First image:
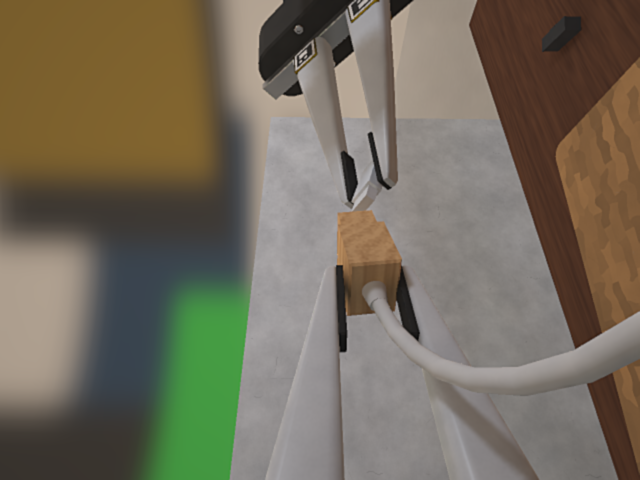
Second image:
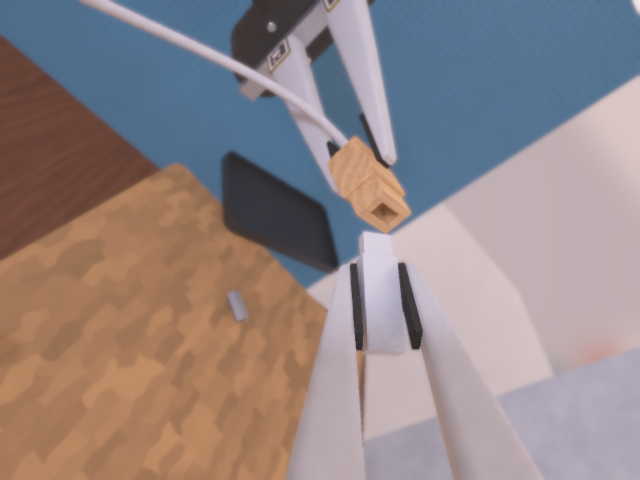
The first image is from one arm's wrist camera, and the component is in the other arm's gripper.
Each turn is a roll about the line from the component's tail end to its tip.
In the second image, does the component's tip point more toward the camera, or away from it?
Away
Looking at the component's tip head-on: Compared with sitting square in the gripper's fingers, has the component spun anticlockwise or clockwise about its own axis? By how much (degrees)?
Anticlockwise, 18 degrees
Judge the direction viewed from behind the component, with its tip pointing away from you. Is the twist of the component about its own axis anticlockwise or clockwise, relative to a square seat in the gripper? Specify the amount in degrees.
Clockwise, 18 degrees
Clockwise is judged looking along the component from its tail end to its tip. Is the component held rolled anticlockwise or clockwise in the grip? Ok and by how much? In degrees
Clockwise, 18 degrees
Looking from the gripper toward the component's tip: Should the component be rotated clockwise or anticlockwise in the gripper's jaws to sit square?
Anticlockwise
